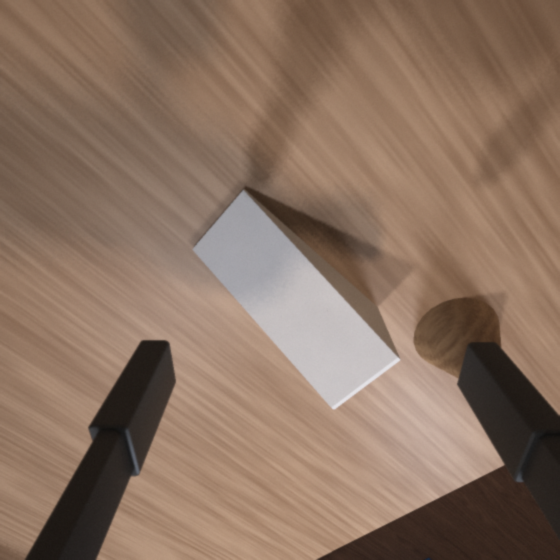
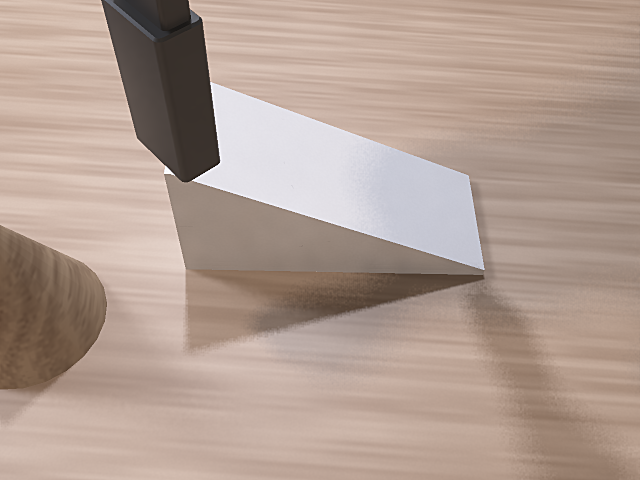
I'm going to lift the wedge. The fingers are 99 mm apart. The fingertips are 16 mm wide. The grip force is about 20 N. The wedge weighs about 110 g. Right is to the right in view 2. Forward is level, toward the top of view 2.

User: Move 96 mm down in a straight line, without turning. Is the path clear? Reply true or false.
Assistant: false
